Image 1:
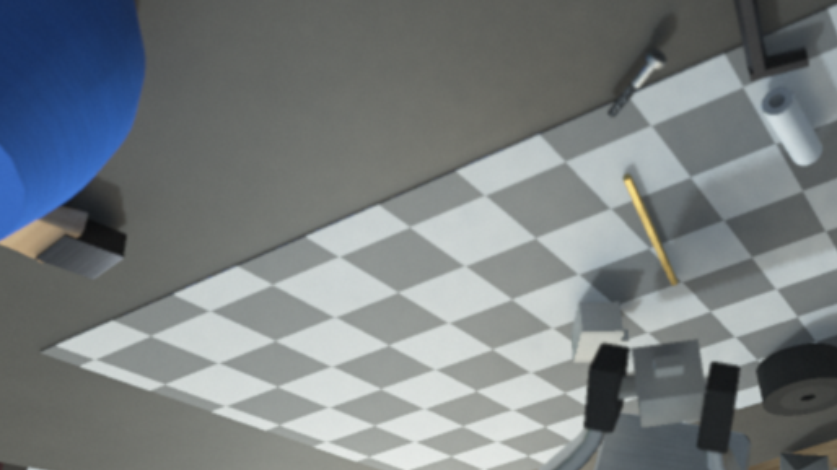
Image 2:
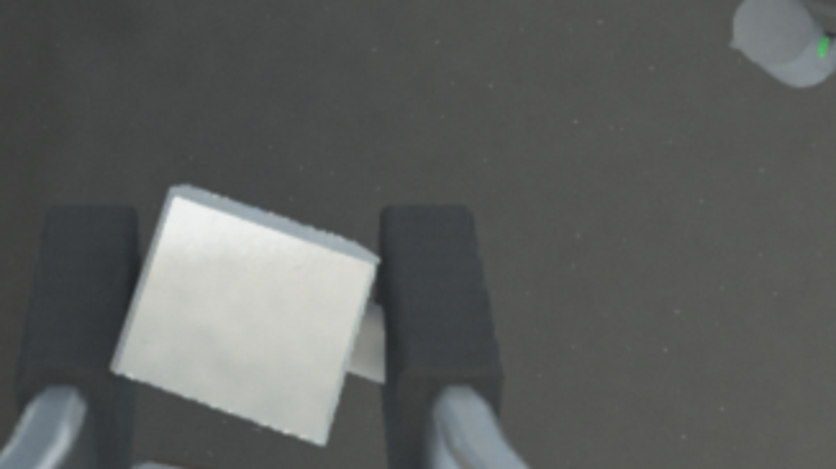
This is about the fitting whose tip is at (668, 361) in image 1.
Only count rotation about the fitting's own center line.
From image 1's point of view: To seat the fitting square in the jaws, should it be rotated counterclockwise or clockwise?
clockwise

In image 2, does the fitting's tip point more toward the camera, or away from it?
away

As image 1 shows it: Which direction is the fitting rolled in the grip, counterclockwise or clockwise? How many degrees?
counterclockwise, 18.2 degrees

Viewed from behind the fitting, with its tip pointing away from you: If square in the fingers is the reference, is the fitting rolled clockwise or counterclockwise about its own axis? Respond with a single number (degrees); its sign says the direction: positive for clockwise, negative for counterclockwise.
18.2

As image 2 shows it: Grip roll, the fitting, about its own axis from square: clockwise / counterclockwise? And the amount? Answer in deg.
clockwise, 18.2 degrees
